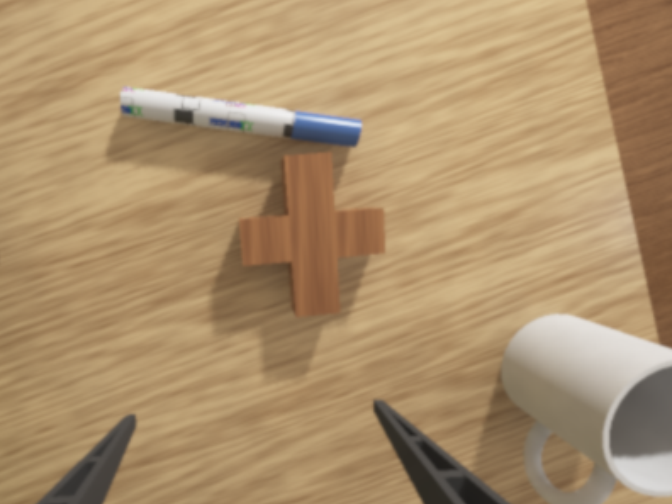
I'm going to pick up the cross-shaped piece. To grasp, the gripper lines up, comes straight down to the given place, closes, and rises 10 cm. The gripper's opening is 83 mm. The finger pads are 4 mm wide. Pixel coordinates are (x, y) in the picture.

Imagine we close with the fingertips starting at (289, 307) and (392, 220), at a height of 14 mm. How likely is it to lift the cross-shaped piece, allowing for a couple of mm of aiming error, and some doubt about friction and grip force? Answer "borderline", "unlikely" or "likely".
borderline
